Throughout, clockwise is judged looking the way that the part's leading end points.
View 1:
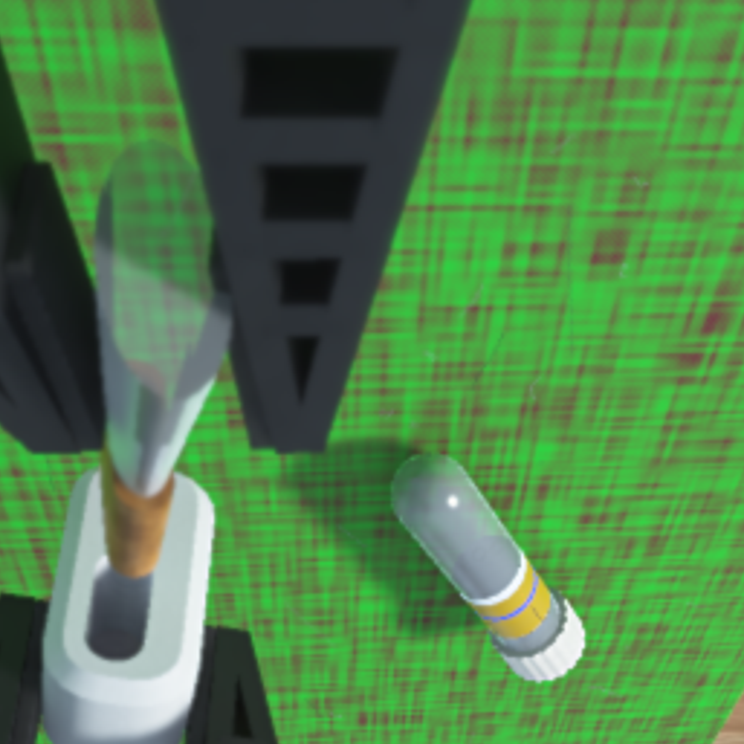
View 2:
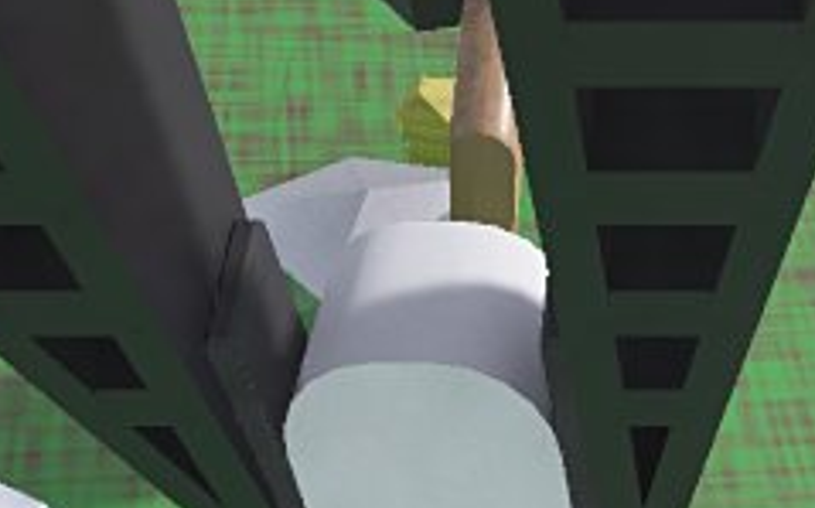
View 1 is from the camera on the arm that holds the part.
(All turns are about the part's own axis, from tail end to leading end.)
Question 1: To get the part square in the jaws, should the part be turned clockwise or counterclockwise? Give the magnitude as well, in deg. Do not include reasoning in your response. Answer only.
Clockwise, 7 degrees
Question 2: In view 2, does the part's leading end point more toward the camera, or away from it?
Toward
